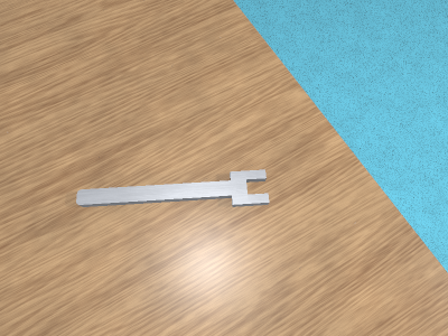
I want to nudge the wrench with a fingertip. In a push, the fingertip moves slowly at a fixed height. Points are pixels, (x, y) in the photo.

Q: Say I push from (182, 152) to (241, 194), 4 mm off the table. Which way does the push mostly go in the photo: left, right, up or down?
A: right

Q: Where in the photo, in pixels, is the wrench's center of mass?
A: (182, 192)

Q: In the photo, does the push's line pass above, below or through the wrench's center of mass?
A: Above it

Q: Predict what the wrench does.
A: It slides, and turns clockwise by about 15° (seen from above).
